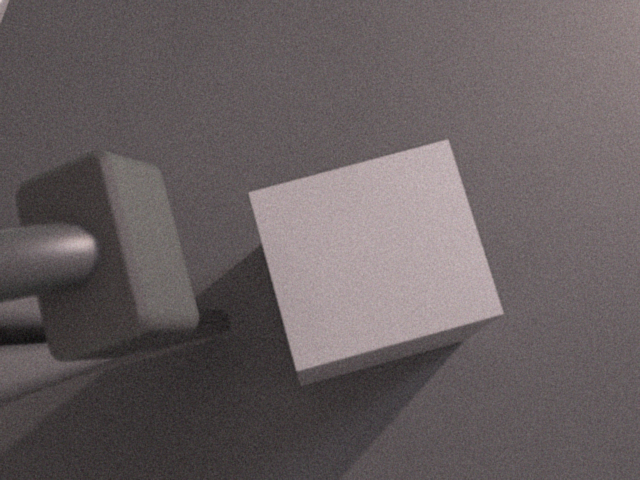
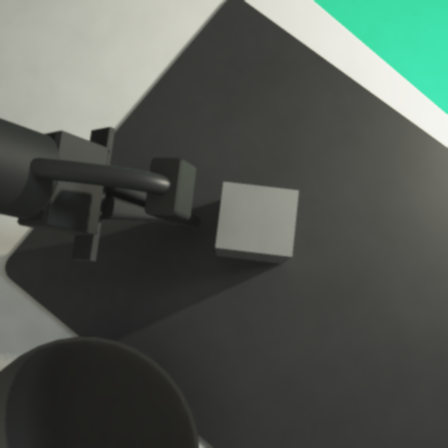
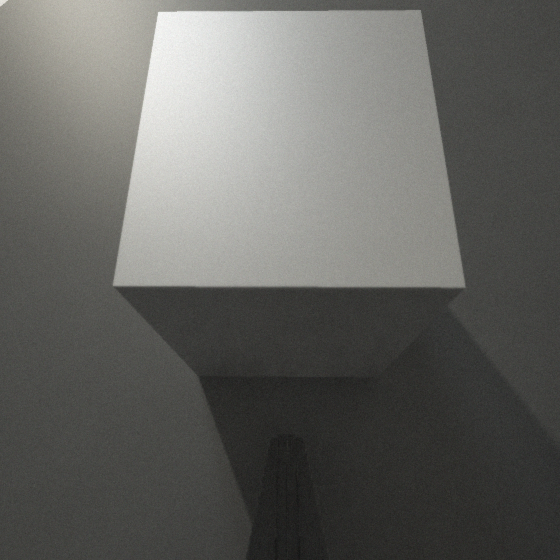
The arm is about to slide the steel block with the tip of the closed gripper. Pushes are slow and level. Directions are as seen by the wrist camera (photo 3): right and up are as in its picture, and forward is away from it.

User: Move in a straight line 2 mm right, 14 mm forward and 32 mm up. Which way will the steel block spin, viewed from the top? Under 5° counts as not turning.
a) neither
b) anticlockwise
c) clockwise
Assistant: a

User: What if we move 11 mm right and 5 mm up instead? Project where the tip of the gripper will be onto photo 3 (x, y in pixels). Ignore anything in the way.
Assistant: (327, 443)
